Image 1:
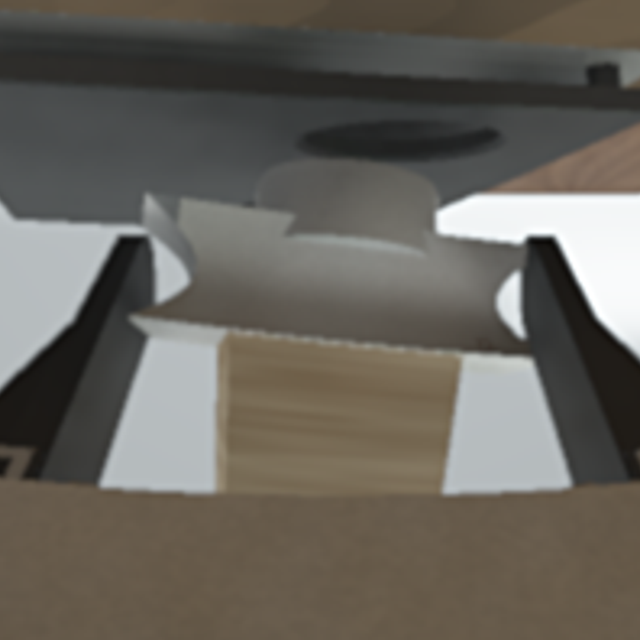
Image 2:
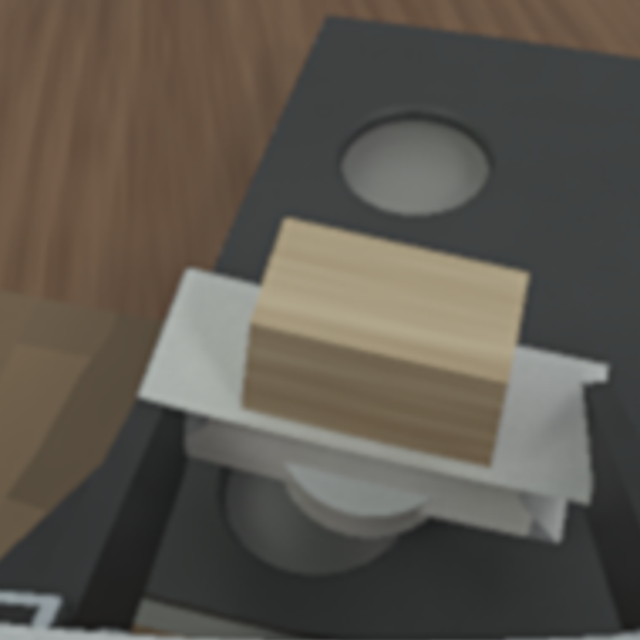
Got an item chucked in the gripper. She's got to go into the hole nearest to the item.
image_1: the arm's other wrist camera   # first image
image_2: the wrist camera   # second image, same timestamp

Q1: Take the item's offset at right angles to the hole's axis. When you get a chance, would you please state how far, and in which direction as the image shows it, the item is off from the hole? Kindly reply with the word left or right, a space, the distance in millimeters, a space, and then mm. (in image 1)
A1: left 8 mm

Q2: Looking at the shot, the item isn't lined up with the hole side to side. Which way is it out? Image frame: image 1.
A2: Left

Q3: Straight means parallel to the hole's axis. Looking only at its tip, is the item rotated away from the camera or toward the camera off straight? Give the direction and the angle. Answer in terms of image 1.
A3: Away from the camera, 8°

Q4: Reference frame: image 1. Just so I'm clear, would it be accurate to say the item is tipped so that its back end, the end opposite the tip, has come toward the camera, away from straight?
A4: Yes

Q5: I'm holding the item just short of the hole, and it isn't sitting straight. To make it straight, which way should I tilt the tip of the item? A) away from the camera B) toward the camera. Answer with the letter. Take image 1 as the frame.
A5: B

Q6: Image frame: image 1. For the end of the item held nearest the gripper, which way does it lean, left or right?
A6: left

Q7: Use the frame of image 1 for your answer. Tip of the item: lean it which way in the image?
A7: Left

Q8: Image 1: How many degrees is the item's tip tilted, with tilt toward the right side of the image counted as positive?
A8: 4°

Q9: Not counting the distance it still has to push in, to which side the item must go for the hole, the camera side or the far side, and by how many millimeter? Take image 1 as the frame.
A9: To the camera side, 2 mm.

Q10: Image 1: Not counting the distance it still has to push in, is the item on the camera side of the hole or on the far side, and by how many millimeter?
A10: On the far side, 2 mm.
